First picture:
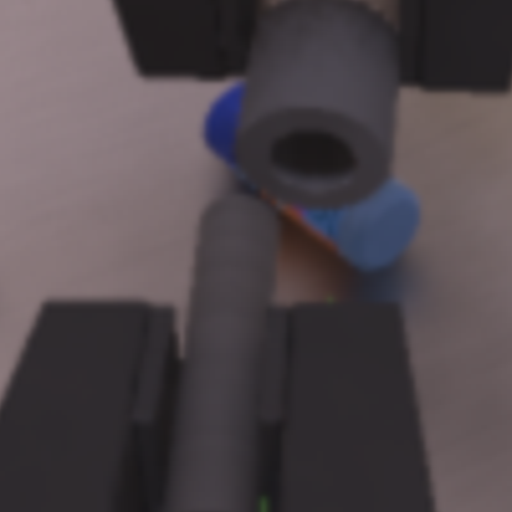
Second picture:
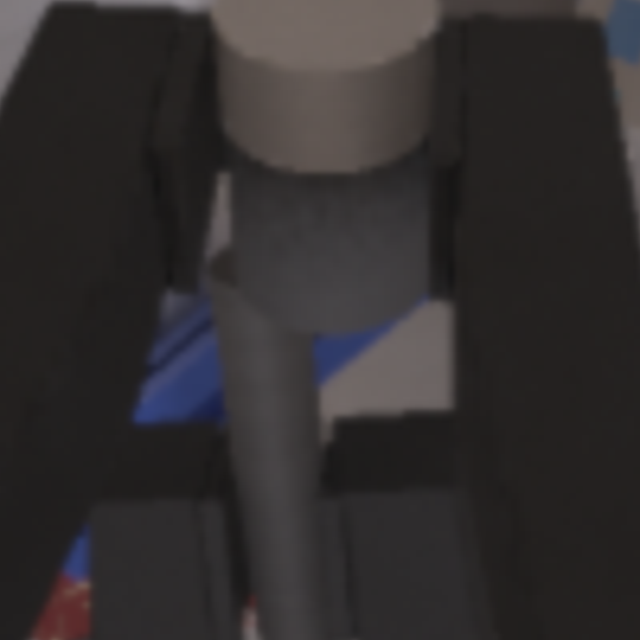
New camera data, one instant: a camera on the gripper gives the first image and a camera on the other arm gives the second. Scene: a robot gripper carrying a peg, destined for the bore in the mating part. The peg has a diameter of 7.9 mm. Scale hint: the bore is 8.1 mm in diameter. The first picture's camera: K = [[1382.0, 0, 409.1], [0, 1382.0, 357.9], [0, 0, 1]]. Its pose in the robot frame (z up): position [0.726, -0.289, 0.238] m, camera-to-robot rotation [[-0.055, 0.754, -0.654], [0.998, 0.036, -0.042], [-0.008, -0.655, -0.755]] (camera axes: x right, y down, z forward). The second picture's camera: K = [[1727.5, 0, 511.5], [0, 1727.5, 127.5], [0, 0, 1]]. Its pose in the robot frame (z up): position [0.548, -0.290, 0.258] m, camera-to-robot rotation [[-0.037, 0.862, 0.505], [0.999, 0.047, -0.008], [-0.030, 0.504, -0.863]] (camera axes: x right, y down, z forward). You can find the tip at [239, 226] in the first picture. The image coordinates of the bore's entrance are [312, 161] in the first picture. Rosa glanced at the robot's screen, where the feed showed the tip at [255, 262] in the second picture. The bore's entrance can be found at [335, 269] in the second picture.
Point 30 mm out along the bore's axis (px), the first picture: [279, 426]
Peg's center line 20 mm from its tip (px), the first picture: [225, 372]
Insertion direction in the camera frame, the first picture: [0.05, -0.82, 0.56]
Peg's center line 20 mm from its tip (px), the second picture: [280, 463]
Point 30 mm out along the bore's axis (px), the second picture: [345, 527]
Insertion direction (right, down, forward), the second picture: [0.03, -0.80, -0.60]
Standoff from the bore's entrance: 4 mm
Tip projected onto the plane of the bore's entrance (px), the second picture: [252, 222]
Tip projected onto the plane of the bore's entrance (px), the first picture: [244, 193]
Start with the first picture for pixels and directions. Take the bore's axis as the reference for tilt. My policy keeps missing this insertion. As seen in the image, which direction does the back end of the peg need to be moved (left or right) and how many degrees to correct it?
Left, 3 degrees
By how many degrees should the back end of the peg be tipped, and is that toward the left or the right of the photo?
3°, toward the left.
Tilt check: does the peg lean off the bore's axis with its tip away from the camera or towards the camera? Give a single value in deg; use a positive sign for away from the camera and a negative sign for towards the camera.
11
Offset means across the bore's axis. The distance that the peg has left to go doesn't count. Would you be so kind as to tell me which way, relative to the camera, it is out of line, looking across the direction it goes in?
Away from the camera
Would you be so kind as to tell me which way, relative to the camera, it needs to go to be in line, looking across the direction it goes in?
Toward the camera
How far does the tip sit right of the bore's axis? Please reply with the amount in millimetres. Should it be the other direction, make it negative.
-6
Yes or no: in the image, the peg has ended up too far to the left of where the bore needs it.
Yes
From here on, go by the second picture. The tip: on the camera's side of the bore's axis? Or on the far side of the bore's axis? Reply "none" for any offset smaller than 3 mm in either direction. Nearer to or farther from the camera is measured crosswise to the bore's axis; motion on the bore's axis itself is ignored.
Far side
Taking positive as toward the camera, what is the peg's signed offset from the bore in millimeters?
-6 mm
